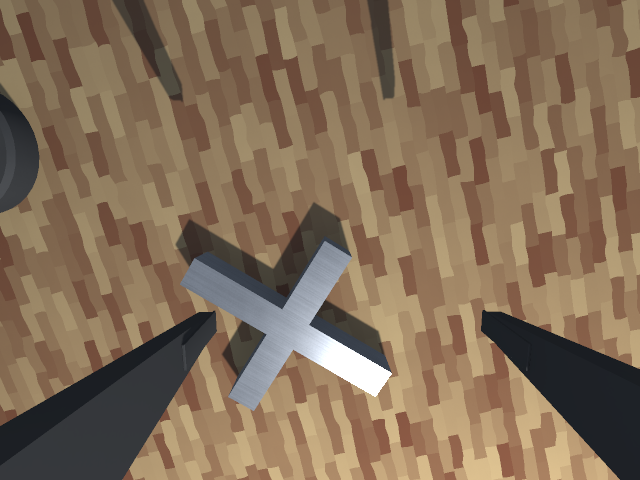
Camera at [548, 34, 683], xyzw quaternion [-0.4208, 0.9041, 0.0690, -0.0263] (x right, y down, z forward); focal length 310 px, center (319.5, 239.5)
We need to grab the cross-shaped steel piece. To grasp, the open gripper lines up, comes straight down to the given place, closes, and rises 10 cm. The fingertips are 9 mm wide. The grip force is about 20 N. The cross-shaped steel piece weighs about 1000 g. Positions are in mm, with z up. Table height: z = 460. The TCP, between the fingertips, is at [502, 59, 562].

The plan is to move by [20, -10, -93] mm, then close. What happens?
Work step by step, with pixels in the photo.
Open fingertips: [252, 237] and [408, 237]
Their height above the table: 8 mm
Way in: clear.
The fingers overlap it by 15 mm from their tips.
They meet a corner or a slope.
That's too steep for friction to hold.
Answer: It slips out as the fingers close.
